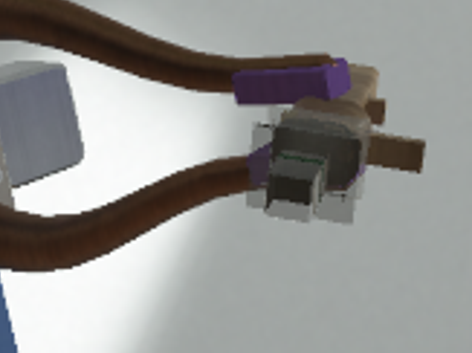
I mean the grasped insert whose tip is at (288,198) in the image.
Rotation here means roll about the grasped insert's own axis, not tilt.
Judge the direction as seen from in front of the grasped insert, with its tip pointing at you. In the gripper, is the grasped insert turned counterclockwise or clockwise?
clockwise

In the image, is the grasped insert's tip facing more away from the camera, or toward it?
toward

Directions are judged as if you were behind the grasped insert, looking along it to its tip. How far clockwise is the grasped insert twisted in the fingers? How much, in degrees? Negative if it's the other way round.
-16.4

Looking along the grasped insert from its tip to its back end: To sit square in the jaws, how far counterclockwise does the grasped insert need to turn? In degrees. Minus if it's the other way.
16.4

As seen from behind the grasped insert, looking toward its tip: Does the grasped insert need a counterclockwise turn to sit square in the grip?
no
